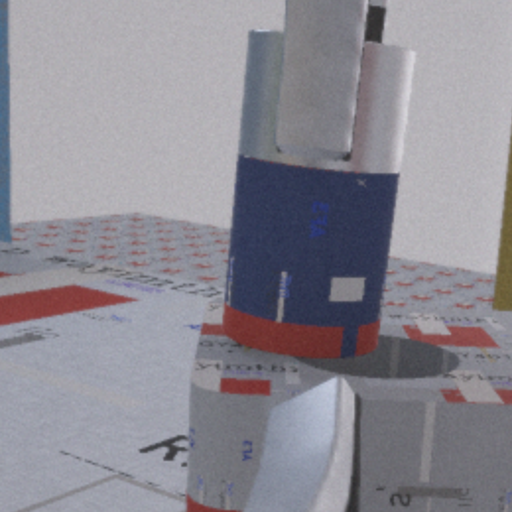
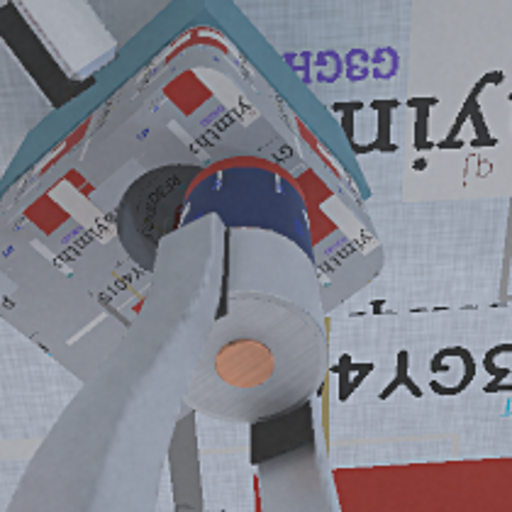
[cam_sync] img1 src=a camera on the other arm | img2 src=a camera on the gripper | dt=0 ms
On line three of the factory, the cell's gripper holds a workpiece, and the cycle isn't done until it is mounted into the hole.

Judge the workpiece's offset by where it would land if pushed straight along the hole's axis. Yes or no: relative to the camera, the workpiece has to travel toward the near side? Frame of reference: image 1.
Yes
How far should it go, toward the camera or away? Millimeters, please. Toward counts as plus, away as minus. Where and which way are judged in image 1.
+6.7 mm
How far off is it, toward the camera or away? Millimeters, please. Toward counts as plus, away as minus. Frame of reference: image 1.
-6.7 mm
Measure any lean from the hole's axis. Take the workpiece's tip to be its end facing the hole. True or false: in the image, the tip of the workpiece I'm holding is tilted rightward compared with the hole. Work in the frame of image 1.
False
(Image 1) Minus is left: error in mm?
-15.8 mm
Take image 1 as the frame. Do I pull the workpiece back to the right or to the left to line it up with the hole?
right
